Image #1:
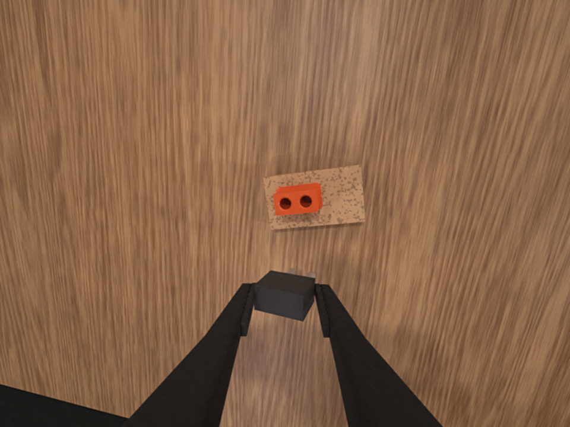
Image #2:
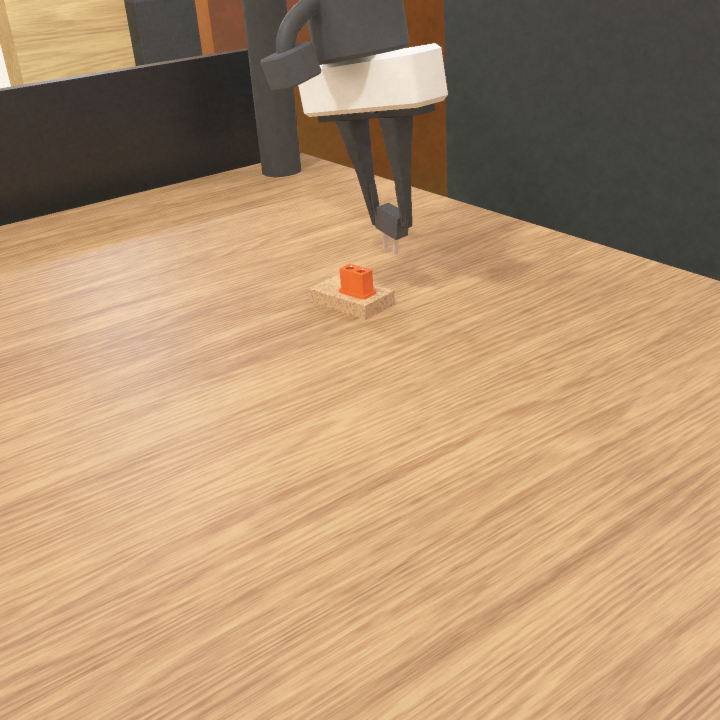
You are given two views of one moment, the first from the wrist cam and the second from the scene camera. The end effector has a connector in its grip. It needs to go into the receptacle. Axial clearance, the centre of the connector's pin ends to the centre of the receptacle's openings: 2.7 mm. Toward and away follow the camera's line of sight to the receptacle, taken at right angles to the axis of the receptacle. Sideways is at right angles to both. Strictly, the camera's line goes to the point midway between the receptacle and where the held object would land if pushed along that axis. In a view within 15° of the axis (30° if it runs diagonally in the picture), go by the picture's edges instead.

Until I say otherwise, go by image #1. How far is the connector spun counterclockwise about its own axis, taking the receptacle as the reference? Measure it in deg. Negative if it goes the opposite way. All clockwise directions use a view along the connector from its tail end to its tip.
-8
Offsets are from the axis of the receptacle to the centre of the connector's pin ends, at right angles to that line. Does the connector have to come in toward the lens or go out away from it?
in
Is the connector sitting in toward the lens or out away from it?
out
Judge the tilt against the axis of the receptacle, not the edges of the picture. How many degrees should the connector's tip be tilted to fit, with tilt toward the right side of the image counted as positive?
-11°
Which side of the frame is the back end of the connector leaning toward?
Left
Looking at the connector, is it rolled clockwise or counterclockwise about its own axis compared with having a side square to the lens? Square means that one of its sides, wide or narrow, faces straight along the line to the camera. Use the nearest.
counterclockwise
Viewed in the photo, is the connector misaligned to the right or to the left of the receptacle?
Right
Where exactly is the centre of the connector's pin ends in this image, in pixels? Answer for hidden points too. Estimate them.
[301, 273]
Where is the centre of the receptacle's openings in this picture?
[295, 203]
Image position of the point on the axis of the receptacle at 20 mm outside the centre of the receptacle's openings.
[289, 209]
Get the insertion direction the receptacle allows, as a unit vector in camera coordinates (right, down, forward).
[0.17, -0.21, 0.96]
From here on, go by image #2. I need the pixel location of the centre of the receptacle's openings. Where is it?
[355, 269]
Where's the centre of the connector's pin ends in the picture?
[390, 250]
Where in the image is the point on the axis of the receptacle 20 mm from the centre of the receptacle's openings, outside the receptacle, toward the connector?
[354, 245]
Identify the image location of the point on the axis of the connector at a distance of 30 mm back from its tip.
[392, 217]
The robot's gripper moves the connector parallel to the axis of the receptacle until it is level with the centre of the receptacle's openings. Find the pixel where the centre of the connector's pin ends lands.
[390, 253]
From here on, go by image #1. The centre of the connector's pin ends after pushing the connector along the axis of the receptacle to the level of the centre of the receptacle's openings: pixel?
[302, 271]
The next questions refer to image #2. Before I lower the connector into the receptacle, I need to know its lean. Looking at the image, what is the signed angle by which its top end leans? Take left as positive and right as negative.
-6°
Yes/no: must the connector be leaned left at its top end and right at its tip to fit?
yes
